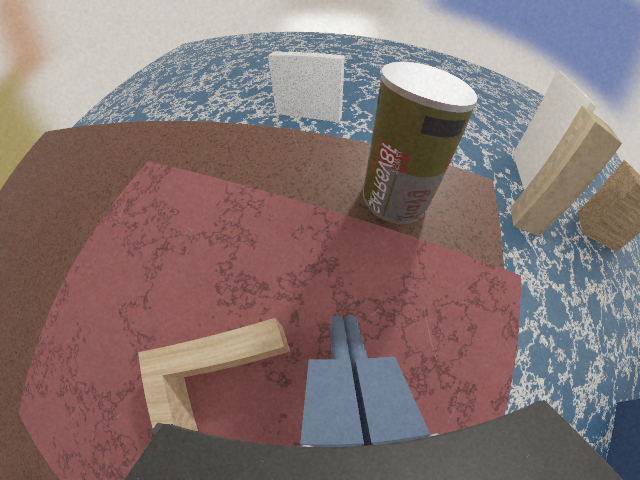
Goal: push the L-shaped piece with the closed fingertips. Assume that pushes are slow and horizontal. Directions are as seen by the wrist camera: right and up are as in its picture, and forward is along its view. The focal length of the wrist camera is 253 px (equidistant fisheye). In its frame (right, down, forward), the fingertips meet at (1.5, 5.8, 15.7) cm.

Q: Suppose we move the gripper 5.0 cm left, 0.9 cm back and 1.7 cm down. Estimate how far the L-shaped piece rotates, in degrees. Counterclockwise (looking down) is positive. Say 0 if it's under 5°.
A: 0

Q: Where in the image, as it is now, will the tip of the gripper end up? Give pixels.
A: (266, 356)
